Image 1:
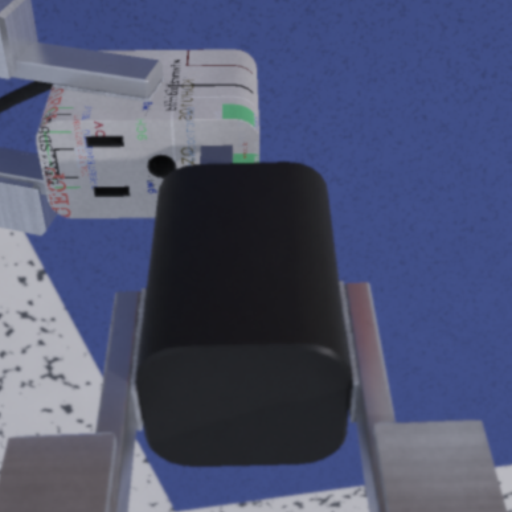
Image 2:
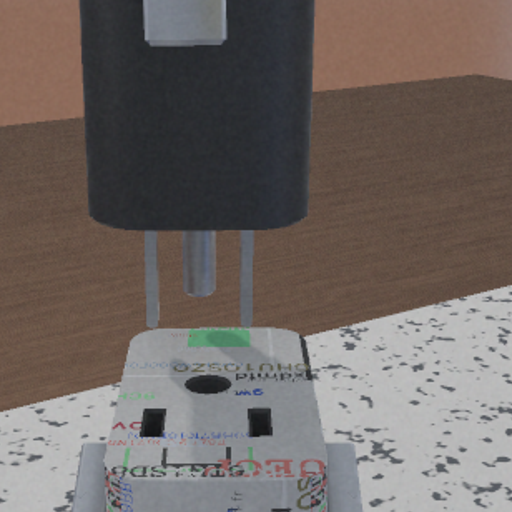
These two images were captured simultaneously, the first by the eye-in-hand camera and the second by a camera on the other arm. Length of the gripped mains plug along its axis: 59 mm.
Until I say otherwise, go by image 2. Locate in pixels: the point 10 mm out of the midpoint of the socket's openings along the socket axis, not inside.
(206, 328)
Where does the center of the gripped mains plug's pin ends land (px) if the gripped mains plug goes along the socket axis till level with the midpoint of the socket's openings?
(199, 335)
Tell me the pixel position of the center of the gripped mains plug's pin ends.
(199, 306)
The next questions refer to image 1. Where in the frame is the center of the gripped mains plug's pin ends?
(244, 172)
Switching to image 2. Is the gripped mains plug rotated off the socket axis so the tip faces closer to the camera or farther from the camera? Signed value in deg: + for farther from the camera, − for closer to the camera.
1
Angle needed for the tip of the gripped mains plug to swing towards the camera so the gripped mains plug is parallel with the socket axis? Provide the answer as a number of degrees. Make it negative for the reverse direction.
1
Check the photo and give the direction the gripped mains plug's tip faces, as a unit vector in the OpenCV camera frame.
[-0.01, 0.93, 0.36]
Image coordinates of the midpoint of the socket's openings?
(207, 403)
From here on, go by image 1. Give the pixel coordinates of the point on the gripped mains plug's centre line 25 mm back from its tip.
(244, 256)
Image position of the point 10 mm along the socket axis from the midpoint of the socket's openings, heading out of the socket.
(128, 196)
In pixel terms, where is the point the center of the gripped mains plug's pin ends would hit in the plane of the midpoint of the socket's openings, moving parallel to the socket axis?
(244, 159)
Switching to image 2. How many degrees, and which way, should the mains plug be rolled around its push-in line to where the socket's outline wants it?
2° clockwise.
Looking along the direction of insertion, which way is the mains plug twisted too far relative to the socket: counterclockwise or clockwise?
counterclockwise
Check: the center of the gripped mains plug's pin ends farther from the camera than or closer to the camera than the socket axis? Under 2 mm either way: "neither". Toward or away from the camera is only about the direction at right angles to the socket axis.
farther
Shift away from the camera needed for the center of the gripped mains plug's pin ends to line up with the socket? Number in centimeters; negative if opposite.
-2.3
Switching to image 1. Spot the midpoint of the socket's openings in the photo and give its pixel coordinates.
(133, 166)
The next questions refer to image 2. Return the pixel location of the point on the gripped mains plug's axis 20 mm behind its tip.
(198, 167)
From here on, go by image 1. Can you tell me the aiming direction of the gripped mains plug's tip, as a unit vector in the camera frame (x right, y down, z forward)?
[-0.01, -0.64, 0.76]
